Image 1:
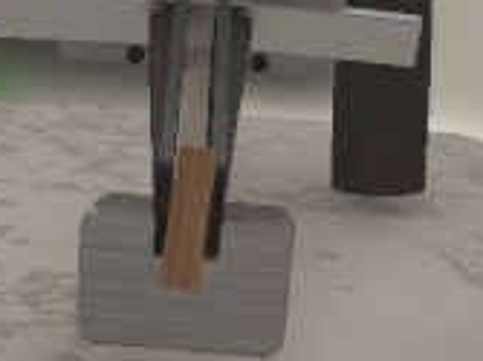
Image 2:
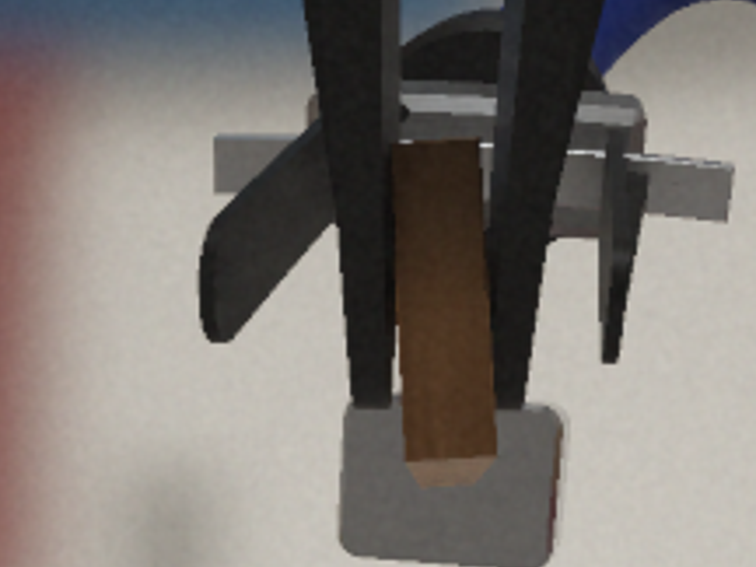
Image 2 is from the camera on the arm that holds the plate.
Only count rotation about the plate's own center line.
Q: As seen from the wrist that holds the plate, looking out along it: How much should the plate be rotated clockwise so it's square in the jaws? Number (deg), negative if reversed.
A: 5
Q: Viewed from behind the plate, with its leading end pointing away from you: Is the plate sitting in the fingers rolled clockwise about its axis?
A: no
